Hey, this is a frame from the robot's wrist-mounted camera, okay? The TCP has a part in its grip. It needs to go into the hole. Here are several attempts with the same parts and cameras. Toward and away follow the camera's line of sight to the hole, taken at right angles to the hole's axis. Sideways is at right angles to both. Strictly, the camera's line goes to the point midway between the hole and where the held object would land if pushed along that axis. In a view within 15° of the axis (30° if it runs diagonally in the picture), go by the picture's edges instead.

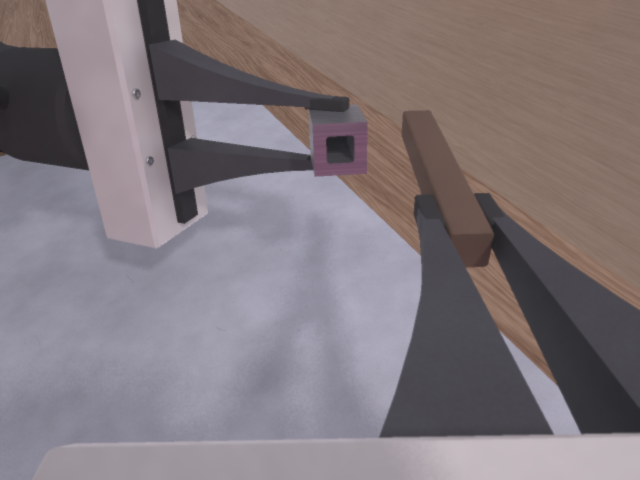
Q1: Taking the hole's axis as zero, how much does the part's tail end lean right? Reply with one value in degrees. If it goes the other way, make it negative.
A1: -6.9
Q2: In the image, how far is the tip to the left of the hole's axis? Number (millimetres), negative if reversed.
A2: -32
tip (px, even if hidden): (416, 123)
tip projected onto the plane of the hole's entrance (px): (415, 122)
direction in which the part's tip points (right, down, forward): [0.00, -0.56, 0.83]
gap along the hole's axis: 2 mm

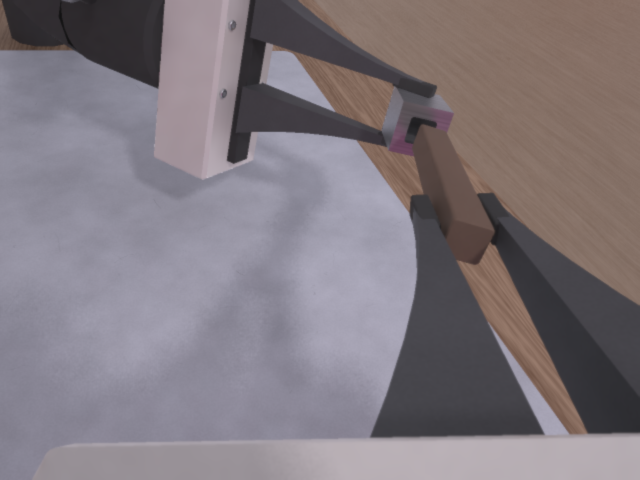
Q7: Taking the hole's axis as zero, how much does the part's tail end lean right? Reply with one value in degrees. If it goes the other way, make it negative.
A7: -2.8
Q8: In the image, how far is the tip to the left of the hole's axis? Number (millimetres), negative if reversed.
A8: -1
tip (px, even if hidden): (429, 140)
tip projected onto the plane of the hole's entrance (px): (424, 131)
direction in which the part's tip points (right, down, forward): [0.08, -0.47, 0.88]
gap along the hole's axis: 12 mm

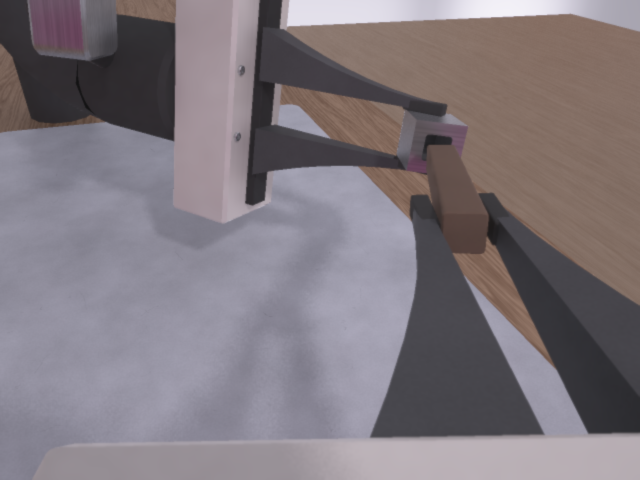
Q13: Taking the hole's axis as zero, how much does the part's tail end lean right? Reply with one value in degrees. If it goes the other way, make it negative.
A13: -9.3
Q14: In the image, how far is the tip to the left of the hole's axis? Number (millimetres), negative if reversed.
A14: 0
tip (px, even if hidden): (440, 158)
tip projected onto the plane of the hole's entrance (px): (435, 153)
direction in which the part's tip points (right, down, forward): [0.15, -0.36, 0.92]
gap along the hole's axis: 9 mm

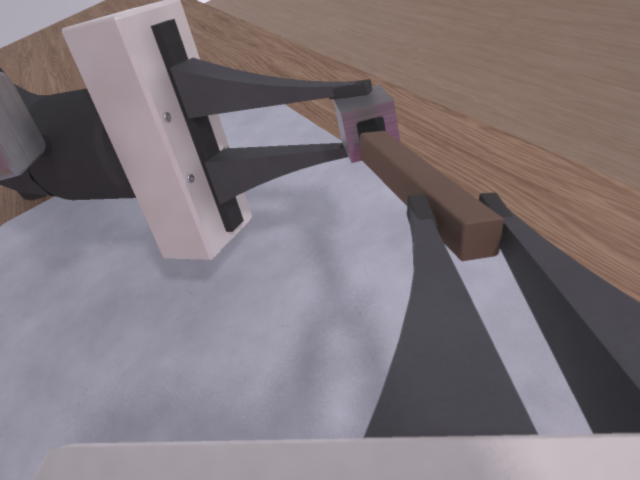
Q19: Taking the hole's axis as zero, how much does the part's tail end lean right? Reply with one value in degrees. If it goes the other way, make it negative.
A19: +7.4
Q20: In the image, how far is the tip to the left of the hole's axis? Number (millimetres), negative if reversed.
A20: +2
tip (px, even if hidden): (373, 145)
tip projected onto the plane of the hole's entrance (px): (369, 140)
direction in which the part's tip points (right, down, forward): [-0.23, -0.44, 0.87]
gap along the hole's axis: 7 mm

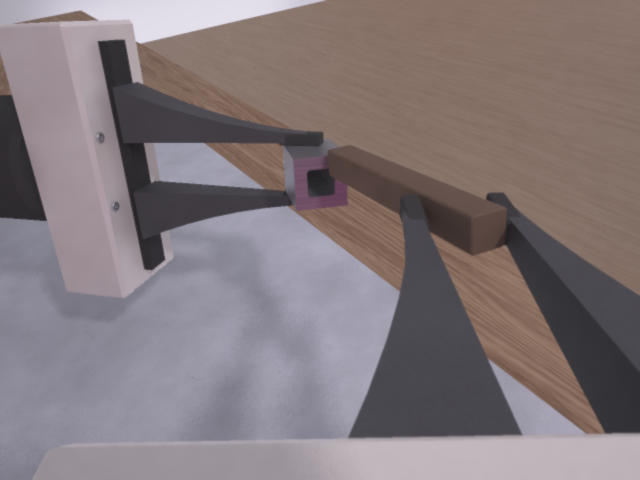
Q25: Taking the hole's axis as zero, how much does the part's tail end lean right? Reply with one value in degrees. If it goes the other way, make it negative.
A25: +11.1
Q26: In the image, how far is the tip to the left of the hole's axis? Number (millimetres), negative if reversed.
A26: -8
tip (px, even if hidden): (340, 160)
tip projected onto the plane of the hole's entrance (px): (339, 159)
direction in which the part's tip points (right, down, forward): [-0.40, -0.34, 0.85]
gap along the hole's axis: 1 mm

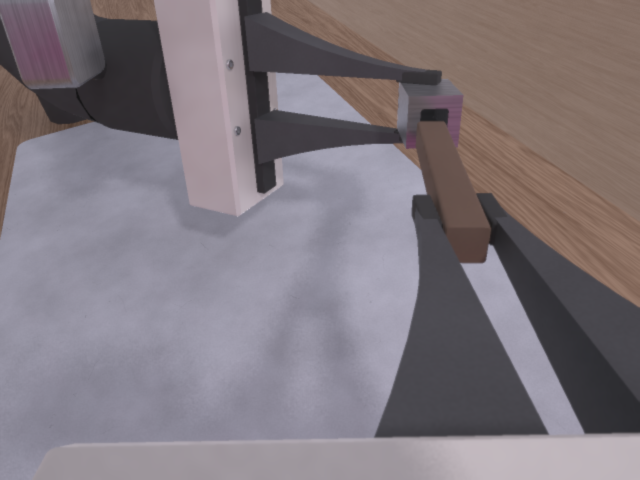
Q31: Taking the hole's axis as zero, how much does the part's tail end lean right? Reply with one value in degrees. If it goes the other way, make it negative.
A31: -3.8
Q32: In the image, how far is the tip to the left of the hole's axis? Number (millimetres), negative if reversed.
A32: +4
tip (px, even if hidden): (430, 135)
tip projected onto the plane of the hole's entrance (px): (427, 129)
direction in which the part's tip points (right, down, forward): [0.08, -0.50, 0.86]
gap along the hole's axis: 8 mm

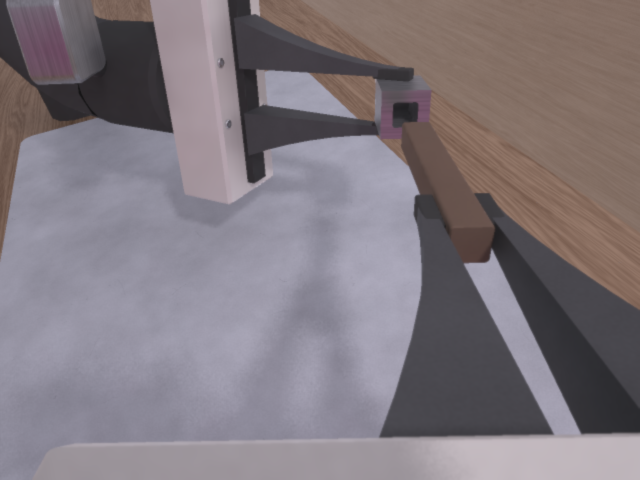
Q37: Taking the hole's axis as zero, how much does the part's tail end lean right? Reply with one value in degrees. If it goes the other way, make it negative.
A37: 0.0
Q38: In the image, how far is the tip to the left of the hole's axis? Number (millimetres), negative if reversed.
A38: 0
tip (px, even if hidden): (415, 135)
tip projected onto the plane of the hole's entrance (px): (405, 115)
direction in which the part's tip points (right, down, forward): [0.00, -0.50, 0.87]
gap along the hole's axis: 30 mm

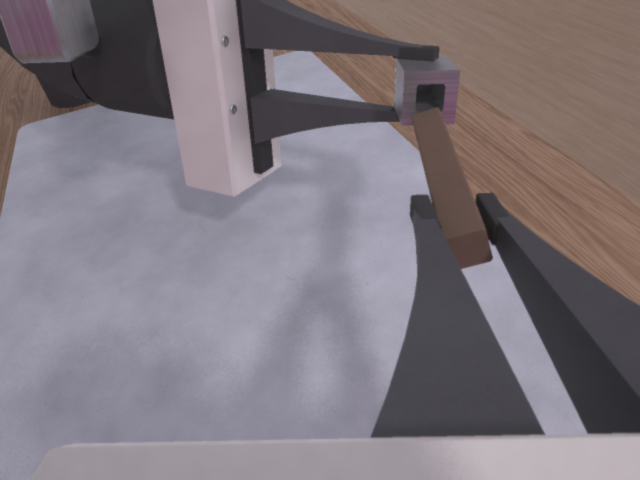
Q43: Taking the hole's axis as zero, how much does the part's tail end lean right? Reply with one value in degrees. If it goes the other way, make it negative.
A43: -3.9
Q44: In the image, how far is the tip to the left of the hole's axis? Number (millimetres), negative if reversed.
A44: +6
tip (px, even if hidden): (428, 123)
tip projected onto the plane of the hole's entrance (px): (424, 117)
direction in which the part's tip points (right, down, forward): [0.06, -0.56, 0.83]
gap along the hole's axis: 9 mm
